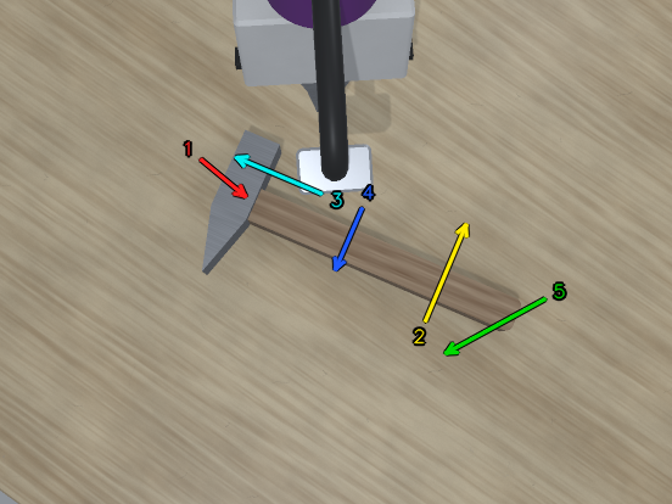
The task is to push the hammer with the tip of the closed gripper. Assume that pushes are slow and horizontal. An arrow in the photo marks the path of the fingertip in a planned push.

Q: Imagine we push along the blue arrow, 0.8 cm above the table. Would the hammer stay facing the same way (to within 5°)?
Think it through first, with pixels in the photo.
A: The push goes from (361, 208) to (335, 268).
In the photo, it goes mostly down.
The center of mass is at (256, 201).
The push's line passes right of the center of mass.
Pushing down, right of the center of mass, turns it clockwise.
Answer: No.
